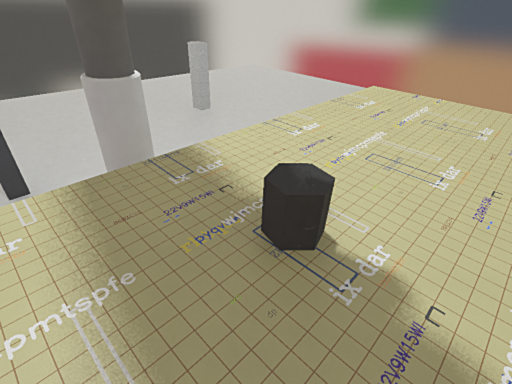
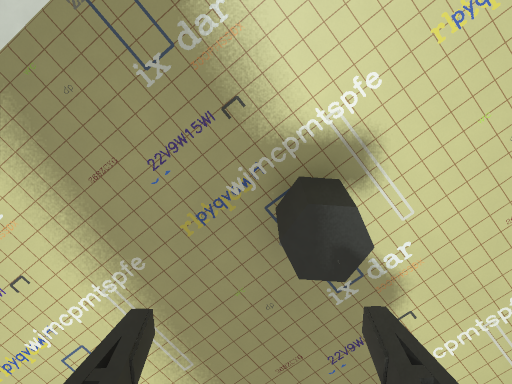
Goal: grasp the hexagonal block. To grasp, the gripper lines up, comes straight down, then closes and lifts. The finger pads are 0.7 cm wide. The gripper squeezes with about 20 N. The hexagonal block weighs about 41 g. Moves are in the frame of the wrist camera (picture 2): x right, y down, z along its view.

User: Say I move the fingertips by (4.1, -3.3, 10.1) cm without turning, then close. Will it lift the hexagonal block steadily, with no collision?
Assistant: No

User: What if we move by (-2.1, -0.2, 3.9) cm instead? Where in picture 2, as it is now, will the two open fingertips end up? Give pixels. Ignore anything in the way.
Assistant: (117, 277) and (266, 276)
